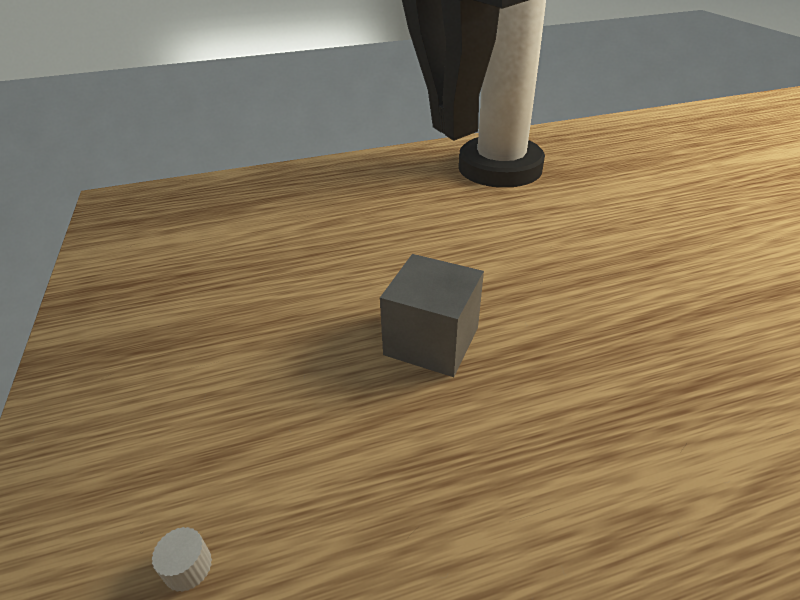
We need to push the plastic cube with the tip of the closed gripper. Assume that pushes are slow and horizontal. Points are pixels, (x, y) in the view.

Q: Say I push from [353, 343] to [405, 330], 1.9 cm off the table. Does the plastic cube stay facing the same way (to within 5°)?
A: Yes

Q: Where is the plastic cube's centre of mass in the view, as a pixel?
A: [432, 313]
